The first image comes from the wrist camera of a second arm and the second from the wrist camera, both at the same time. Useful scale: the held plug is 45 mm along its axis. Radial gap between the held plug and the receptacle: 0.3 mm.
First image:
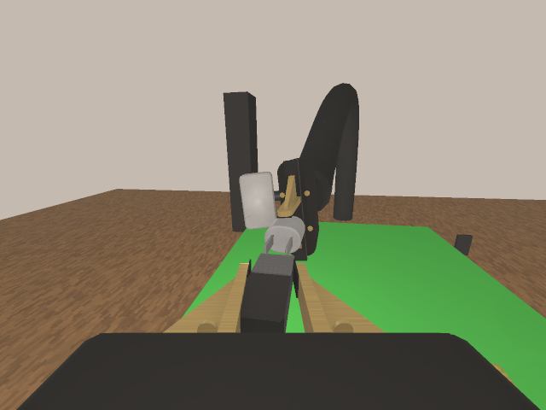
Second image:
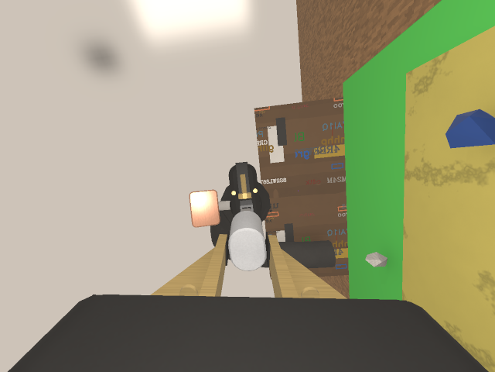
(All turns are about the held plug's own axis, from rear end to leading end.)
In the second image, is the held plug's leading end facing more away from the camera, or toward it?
away
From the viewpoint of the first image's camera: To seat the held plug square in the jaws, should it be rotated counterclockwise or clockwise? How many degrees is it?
8° counterclockwise
